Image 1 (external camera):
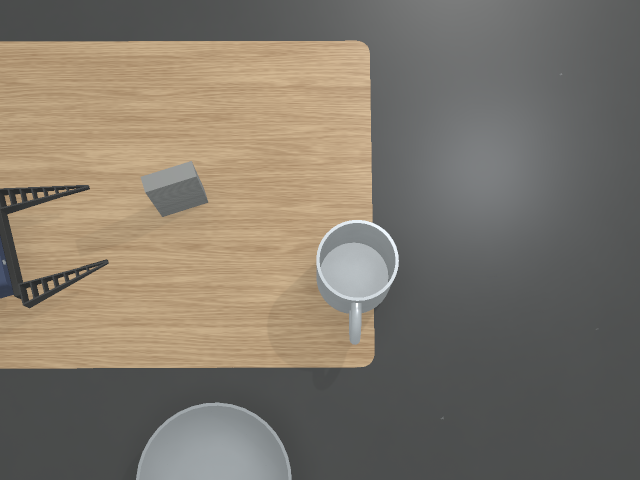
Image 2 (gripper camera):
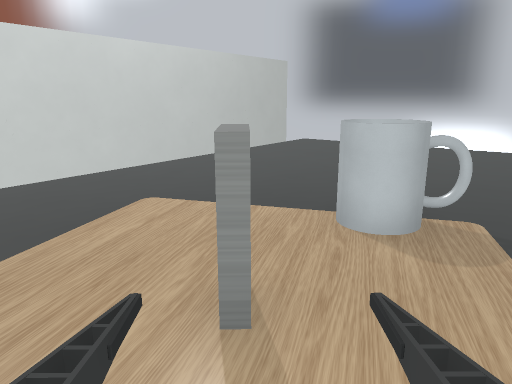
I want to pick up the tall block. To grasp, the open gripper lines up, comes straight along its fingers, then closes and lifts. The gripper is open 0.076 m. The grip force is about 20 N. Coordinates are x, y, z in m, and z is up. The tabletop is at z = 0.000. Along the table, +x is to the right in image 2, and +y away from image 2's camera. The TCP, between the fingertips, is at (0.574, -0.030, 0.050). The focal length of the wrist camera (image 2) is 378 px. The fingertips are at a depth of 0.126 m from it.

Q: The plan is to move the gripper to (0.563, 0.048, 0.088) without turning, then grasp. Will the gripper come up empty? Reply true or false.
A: false

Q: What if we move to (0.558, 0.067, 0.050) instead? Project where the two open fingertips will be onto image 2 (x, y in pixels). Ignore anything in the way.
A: (163, 213) and (293, 212)

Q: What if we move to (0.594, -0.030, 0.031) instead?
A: (204, 349) and (423, 349)

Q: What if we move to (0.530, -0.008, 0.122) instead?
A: (19, 80) and (238, 80)

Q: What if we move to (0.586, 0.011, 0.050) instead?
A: (196, 250) and (368, 250)

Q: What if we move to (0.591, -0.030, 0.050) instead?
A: (191, 301) and (418, 301)

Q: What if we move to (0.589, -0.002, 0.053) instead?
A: (198, 257) and (386, 256)
